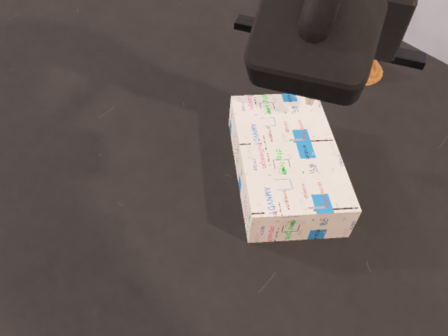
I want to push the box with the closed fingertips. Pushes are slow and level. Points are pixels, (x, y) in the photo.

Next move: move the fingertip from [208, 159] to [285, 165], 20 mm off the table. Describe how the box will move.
It slides, and turns counterclockwise by about 5° (seen from above).
